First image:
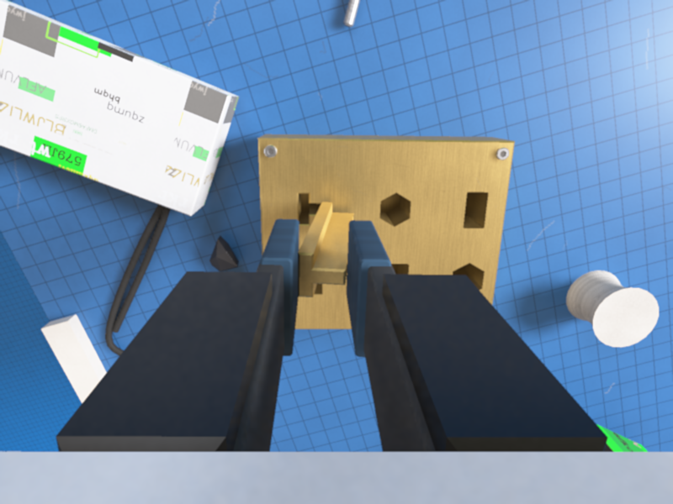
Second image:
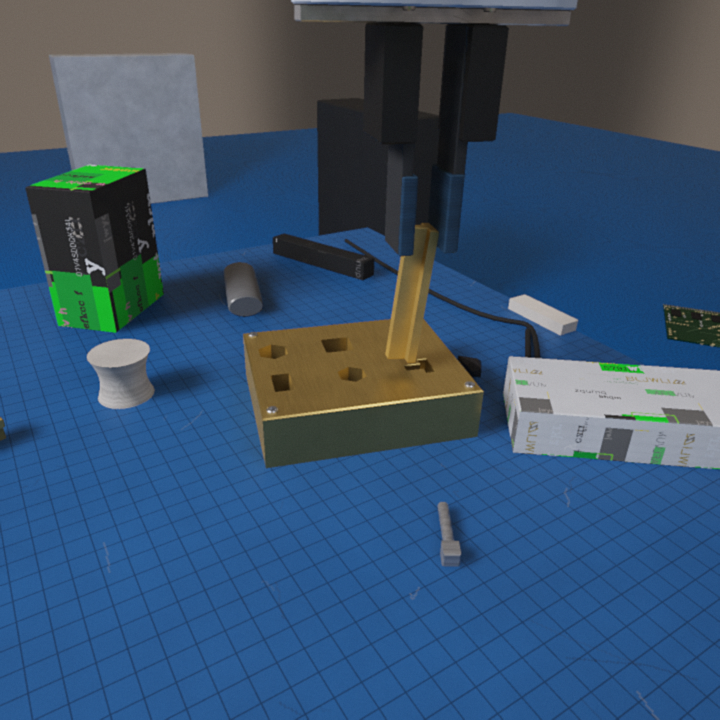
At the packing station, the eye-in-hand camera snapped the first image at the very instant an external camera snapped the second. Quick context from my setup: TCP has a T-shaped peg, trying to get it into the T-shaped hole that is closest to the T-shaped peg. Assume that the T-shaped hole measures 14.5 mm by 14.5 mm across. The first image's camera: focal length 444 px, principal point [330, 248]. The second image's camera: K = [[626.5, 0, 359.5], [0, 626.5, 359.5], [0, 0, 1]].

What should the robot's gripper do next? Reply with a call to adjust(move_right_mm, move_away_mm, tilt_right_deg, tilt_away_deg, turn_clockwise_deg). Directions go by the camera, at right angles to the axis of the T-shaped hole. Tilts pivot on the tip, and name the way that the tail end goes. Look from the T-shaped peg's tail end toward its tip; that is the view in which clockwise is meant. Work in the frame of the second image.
adjust(10.8, 1.4, -6, -2, -1)
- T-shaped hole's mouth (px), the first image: [314, 209]
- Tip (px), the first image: [337, 217]
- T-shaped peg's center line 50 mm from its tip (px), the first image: [328, 252]
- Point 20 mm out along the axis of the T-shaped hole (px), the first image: [313, 220]
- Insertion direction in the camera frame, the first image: [-0.03, -0.31, 0.95]
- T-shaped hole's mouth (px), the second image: [418, 366]
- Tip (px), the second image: [398, 357]
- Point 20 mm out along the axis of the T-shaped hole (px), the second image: [420, 333]
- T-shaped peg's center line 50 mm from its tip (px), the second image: [413, 270]
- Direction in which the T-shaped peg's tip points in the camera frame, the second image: [-0.12, 0.88, 0.46]
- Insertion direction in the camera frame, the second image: [-0.02, 0.87, 0.49]
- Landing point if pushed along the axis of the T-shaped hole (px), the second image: [398, 366]
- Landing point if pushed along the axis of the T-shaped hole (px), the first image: [337, 214]
